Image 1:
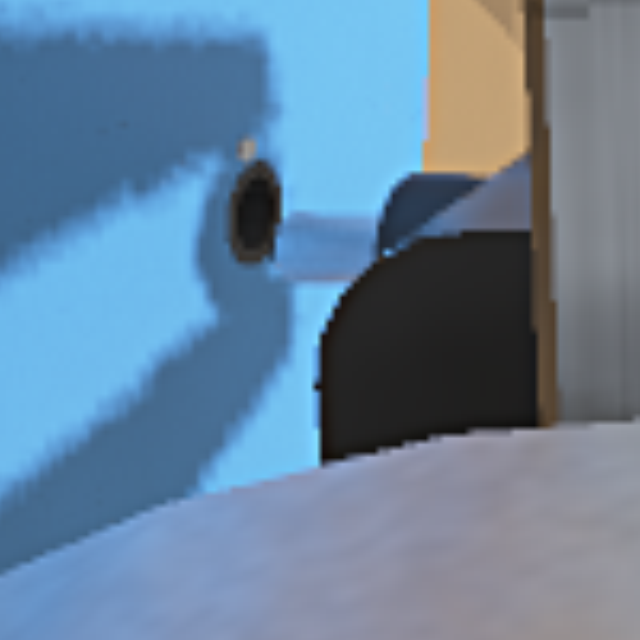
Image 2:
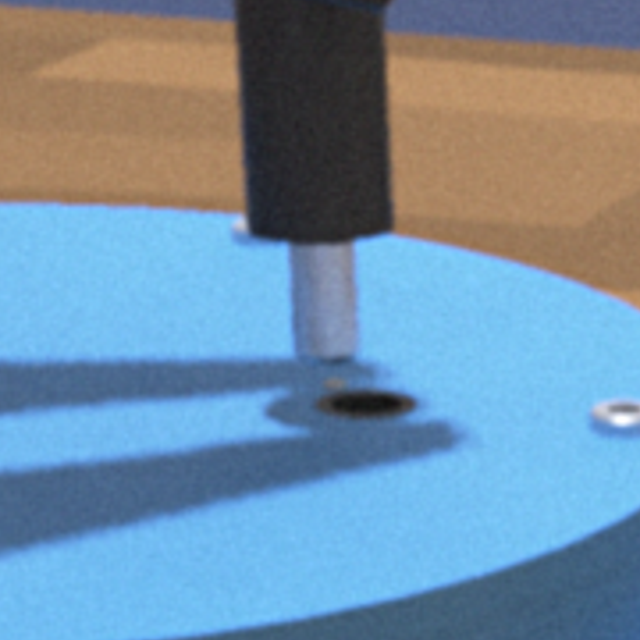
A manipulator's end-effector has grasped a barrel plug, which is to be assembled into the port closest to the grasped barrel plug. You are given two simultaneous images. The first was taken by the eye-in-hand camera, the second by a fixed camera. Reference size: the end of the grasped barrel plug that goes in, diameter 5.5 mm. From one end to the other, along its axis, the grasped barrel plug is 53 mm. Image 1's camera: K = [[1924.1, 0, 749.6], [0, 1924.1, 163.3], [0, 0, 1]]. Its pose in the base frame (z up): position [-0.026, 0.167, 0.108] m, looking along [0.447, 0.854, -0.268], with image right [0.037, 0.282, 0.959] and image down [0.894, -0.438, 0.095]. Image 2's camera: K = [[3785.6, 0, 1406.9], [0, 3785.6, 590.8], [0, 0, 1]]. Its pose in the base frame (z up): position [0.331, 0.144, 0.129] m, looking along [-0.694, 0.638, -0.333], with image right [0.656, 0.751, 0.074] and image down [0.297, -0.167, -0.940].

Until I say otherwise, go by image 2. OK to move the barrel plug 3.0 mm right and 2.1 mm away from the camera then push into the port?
No. Tilt the barrel plug's tail end 4.5° toward the camera, pivoting on its leading end. Then make that move, and push it straight in.
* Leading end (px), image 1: (285, 247)
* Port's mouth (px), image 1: (255, 213)
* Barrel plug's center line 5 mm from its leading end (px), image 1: (342, 249)
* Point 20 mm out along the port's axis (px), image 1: (486, 240)
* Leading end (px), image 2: (327, 359)
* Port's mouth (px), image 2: (366, 404)
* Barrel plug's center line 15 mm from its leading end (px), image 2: (318, 182)
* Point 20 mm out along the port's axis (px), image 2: (361, 174)
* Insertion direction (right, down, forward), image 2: [-0.07, 0.94, 0.33]
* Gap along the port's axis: 4.6 mm
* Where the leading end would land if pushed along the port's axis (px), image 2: (329, 411)
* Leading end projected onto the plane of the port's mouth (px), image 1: (232, 241)

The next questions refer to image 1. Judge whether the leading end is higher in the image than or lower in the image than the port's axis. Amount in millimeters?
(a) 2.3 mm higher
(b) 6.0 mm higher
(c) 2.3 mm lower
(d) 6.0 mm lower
c
